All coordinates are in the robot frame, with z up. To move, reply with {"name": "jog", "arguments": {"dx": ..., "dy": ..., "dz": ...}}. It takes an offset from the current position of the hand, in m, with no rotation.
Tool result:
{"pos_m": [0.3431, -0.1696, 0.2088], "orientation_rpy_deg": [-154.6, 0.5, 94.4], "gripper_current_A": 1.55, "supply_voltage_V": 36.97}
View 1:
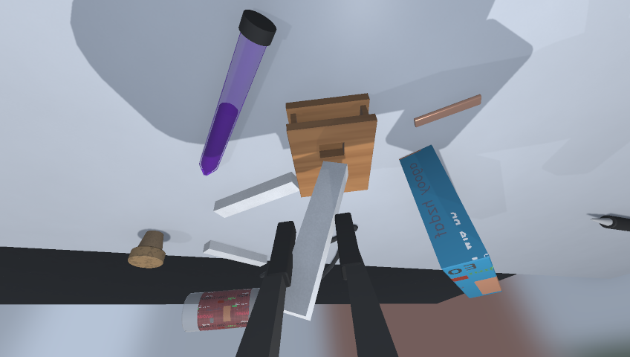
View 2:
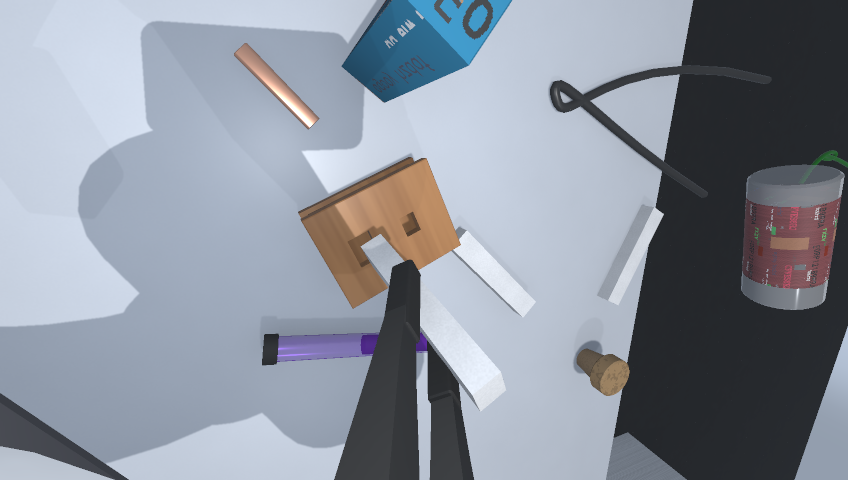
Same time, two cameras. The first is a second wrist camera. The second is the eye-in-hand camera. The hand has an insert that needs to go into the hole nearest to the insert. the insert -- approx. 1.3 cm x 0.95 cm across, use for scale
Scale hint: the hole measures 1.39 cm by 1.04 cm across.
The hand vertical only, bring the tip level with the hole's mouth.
{"name": "jog", "arguments": {"dx": 0.0000, "dy": 0.0000, "dz": -0.0107}}
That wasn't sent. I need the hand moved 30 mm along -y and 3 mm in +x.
{"name": "jog", "arguments": {"dx": 0.0030, "dy": -0.0300, "dz": 0.0000}}
